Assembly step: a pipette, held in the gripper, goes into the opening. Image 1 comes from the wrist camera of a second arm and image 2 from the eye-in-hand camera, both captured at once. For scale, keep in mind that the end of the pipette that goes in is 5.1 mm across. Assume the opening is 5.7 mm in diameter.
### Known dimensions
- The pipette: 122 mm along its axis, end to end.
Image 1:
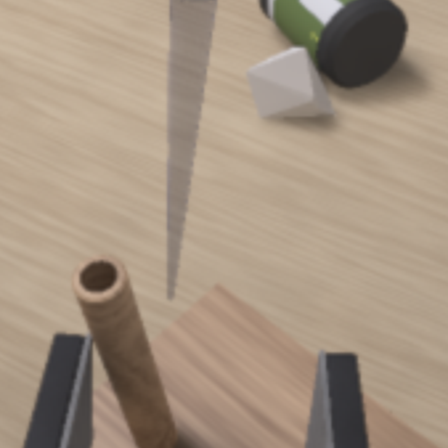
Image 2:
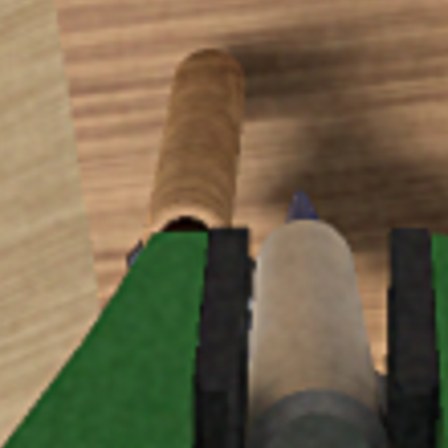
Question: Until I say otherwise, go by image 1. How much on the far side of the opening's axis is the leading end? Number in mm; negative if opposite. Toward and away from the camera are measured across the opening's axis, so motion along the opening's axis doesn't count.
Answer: -8.0

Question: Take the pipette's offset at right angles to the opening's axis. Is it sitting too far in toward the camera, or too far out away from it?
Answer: Too far in toward the camera

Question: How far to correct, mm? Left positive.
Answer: 8.7 mm

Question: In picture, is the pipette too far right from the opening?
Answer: Yes

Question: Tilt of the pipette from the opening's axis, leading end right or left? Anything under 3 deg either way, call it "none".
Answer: Left

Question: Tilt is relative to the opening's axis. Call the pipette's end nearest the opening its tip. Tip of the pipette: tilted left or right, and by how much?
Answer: Left by 12°

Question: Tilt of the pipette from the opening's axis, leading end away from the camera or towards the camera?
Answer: Towards

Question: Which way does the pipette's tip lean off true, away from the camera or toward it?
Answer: Toward

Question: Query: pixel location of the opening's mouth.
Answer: [98, 276]

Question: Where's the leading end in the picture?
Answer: [170, 297]

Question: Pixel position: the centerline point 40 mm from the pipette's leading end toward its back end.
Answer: [188, 60]

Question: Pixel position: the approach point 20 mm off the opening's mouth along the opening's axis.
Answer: [68, 187]

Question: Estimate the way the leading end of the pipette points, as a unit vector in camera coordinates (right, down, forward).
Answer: [-0.09, 0.78, 0.62]

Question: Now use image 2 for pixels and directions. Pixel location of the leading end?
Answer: [299, 195]

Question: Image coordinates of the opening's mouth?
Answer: [186, 245]

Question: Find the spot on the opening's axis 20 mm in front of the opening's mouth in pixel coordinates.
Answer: [174, 324]

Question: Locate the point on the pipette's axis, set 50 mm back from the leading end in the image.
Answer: [304, 267]

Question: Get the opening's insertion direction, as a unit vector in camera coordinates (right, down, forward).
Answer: [-0.06, -0.21, 0.98]

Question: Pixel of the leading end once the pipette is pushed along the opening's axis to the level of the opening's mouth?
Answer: [300, 190]

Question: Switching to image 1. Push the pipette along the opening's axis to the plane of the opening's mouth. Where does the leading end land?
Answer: [171, 303]

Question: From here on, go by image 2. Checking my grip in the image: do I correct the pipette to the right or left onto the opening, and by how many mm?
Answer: Left, 10.0 mm

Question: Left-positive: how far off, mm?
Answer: -10.0 mm

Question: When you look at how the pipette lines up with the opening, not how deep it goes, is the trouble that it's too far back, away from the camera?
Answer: No

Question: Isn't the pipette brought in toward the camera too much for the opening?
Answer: Yes

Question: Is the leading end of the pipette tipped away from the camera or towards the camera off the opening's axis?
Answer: Away

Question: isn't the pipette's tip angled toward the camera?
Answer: no
